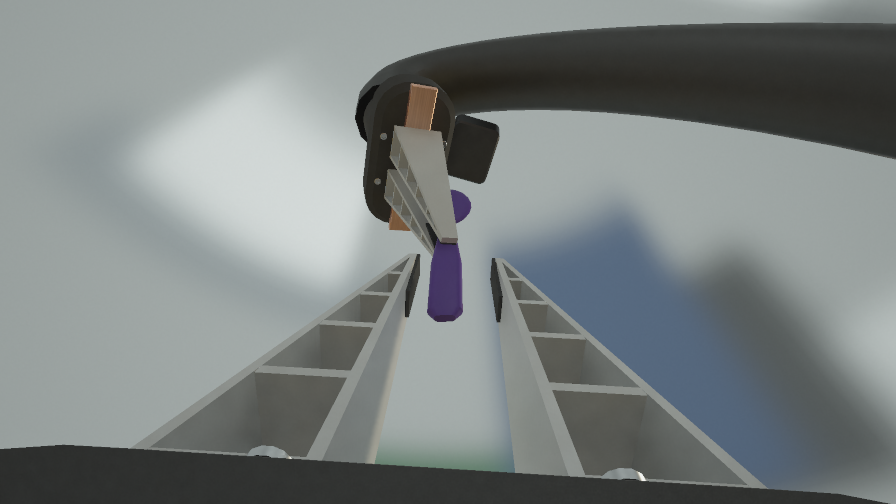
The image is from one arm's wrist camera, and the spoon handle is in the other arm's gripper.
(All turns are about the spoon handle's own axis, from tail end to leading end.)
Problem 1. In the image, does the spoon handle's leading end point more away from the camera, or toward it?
toward
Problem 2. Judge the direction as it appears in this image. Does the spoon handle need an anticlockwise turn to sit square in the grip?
no
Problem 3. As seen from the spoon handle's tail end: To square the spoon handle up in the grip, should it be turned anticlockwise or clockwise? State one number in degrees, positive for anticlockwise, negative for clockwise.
+15
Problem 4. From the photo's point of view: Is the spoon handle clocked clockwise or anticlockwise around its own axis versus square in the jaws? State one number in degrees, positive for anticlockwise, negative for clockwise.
+15
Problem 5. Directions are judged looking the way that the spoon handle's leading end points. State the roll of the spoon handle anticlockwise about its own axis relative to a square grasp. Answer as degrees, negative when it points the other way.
-15
